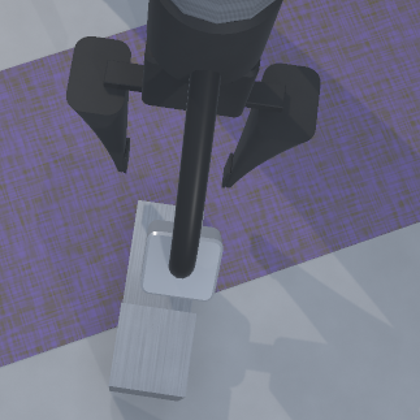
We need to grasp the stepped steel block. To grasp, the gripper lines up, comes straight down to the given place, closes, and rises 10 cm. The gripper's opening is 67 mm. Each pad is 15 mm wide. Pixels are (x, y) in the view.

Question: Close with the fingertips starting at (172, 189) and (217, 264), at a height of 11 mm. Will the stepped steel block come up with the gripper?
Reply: No.
